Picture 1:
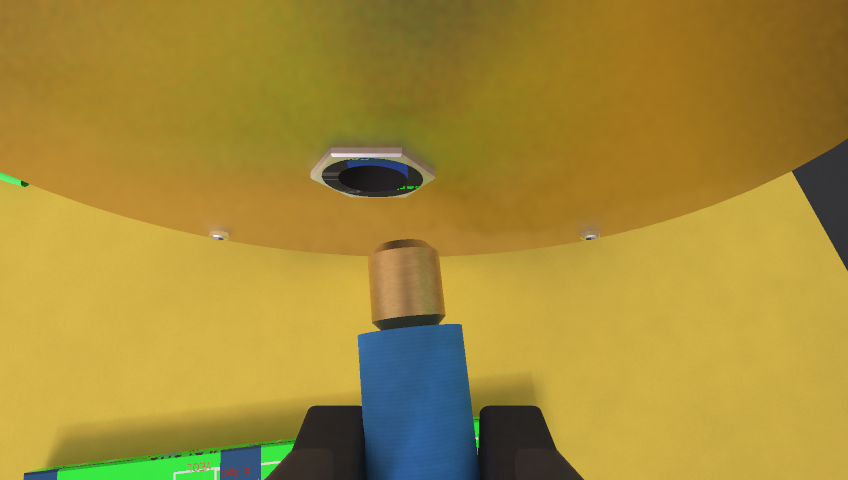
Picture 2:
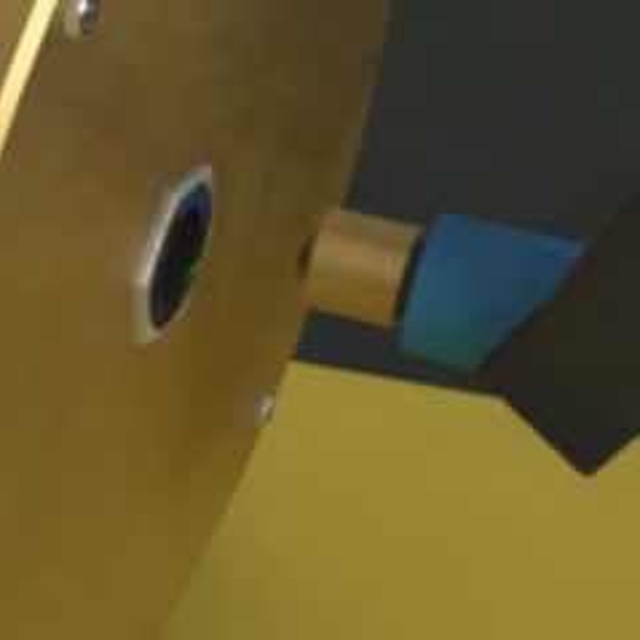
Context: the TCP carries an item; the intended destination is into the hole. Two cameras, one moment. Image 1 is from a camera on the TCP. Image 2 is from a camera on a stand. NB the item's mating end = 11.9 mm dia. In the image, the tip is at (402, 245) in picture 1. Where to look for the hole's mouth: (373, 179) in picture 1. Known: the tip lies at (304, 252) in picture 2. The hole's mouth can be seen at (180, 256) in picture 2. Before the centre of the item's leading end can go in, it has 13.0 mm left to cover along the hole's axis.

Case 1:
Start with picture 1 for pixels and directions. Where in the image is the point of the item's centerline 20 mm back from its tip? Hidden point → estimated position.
(413, 369)
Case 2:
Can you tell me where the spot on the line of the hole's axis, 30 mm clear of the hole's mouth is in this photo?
(367, 350)
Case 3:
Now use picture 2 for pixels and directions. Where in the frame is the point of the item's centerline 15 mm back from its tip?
(431, 284)
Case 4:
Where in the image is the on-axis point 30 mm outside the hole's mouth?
(424, 329)
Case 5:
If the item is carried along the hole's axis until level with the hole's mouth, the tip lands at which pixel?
(201, 222)
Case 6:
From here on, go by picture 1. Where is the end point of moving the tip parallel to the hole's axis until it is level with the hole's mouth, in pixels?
(403, 173)
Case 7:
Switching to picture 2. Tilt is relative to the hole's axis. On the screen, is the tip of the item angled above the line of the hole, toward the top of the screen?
No
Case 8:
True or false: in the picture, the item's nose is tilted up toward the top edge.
False
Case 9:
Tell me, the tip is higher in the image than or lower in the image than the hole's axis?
higher
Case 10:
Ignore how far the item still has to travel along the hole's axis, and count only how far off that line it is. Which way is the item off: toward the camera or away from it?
Away from the camera, 4 mm.
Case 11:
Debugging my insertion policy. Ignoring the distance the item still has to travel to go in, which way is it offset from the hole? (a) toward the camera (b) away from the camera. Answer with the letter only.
b
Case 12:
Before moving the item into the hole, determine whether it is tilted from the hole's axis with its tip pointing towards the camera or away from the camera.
towards
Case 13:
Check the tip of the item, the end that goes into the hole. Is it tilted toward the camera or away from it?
Toward the camera
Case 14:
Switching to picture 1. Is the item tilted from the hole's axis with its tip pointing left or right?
left
